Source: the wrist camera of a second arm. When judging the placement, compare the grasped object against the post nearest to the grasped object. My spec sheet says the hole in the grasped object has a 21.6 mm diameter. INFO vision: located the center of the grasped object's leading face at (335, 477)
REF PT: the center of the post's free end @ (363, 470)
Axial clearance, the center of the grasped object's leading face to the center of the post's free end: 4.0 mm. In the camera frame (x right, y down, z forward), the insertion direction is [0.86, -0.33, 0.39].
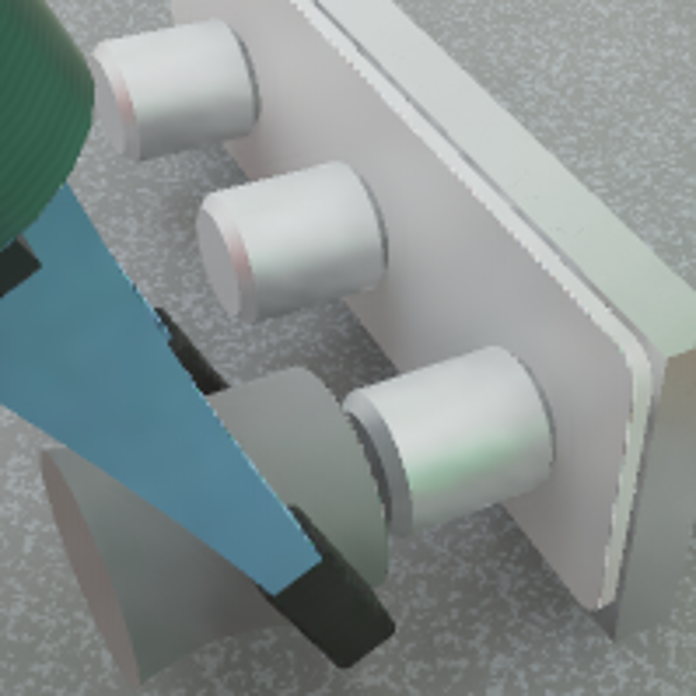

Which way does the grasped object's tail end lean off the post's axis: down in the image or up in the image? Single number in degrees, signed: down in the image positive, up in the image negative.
1
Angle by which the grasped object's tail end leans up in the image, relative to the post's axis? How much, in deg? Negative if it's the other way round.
-1
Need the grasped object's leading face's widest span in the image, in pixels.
235 px
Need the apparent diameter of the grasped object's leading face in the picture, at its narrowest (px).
69 px
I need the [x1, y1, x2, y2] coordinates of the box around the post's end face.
[336, 410, 391, 529]
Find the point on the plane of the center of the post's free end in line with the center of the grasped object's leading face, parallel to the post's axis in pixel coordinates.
(362, 468)
